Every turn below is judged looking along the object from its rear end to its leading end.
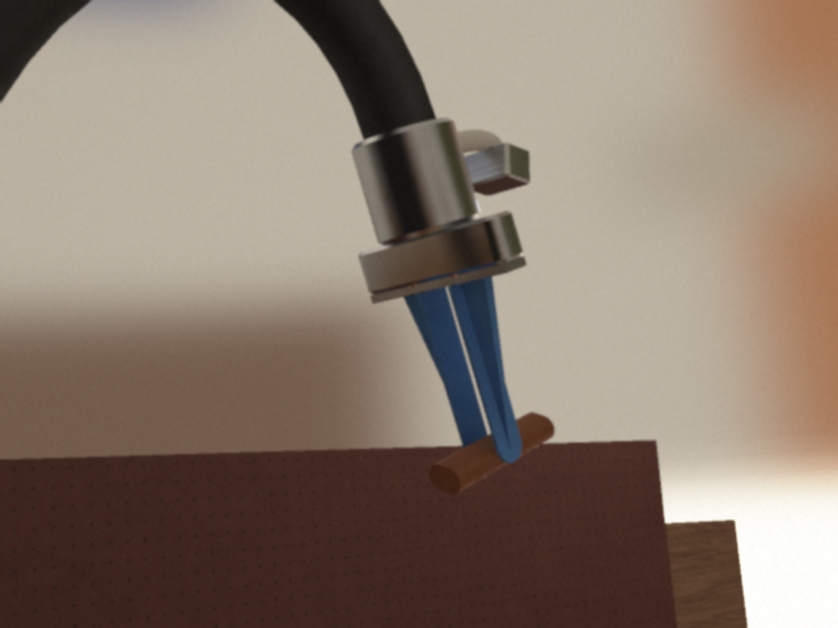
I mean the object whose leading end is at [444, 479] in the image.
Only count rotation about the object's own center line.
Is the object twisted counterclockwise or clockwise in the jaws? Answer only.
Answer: Counterclockwise
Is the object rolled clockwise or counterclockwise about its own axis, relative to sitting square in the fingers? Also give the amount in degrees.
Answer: 22° counterclockwise
